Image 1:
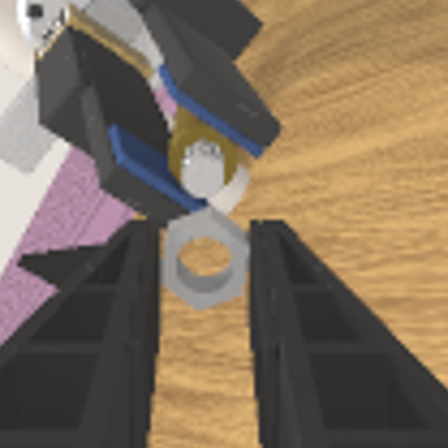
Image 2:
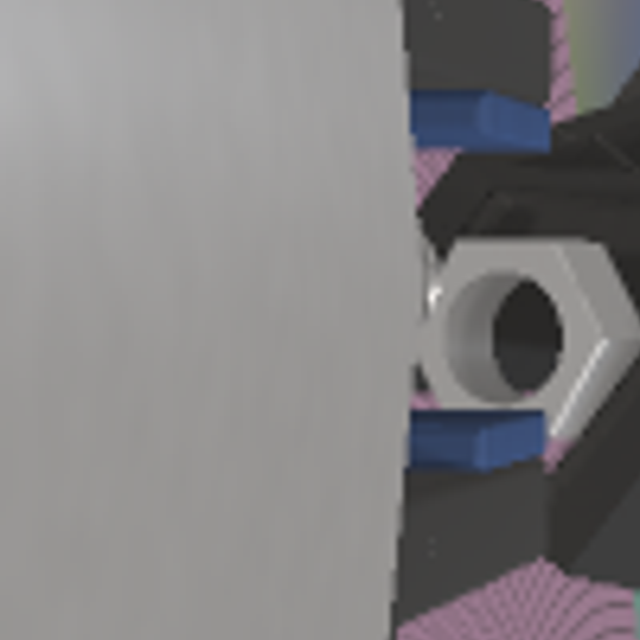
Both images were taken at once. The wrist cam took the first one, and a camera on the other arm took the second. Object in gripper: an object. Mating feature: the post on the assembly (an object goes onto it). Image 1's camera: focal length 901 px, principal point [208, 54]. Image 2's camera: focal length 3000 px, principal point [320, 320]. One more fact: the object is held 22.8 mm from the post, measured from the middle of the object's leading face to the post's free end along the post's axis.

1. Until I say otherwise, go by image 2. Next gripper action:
Move the object 3.6 mm up in the image and 3.7 mm closer to the camera. Then slide it straight on.
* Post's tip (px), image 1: [203, 178]
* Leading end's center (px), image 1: [205, 249]
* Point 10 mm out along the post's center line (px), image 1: [202, 194]
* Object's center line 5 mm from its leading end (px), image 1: [204, 261]
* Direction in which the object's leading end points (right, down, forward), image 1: [0.02, -0.14, 0.99]
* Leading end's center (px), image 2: [502, 338]
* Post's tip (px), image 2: [382, 280]
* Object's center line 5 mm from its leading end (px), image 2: [537, 338]
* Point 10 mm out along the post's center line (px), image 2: [461, 280]
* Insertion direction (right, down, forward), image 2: [-0.50, 0.01, -0.87]
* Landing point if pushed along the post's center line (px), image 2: [328, 343]
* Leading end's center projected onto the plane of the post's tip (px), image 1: [206, 205]

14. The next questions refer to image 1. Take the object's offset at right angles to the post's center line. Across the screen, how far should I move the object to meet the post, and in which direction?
0.6 mm to the left

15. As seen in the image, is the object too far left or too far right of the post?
Too far right
